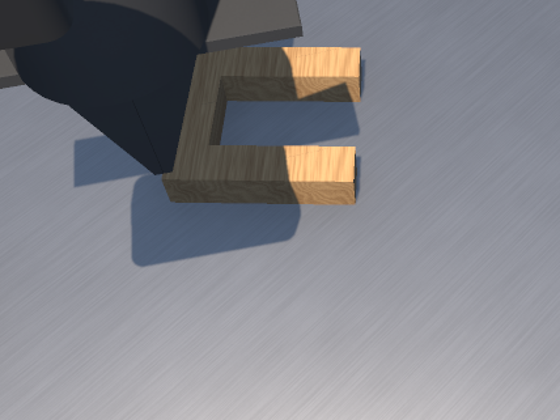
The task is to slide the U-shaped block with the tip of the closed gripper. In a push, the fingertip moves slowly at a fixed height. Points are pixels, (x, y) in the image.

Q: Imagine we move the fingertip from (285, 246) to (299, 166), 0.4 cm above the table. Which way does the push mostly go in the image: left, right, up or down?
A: up

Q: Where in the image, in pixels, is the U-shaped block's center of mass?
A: (255, 122)

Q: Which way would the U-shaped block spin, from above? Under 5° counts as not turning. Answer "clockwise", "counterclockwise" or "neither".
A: counterclockwise
